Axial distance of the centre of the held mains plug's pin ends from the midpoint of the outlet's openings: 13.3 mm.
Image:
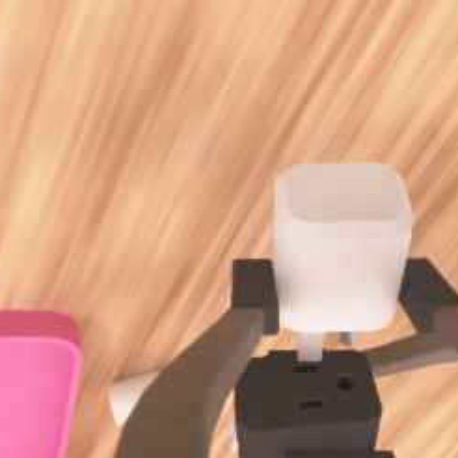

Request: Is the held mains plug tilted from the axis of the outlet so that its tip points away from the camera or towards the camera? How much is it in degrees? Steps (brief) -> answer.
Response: If it were straight, the held mains plug would be seen about 42° from end-on
It's seen about 40° from end-on
Its rear end leans 42 - 40 = 2° towards the camera, so its tip points away from the camera
=> away, 2 degrees

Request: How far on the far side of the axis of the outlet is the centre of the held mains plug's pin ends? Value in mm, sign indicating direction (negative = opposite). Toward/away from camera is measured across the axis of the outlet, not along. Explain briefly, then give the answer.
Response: Tip at (326, 341), outlet at (326, 383)
Gap along the axis ≈ 13.3 mm
Pushed straight in, it lands at (323, 372)
Its miss has a component of 11.1 px away from the camera
Scale that way ≈ 2.7 px/mm
Offset = 11.1 / 2.7 = 4.1 mm
=> +4.1

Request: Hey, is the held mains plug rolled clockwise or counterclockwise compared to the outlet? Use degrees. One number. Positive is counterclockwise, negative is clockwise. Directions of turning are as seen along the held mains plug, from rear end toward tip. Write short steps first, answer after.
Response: Across its tip, its midline runs from (296, 341) to (355, 340)
Matched to the outlet, that would run from (296, 343) to (355, 338)
So it's rolled about 5° clockwise
=> -5

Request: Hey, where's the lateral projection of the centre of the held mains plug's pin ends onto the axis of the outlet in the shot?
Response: (329, 352)

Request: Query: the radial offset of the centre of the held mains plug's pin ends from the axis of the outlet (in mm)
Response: 4.3 mm
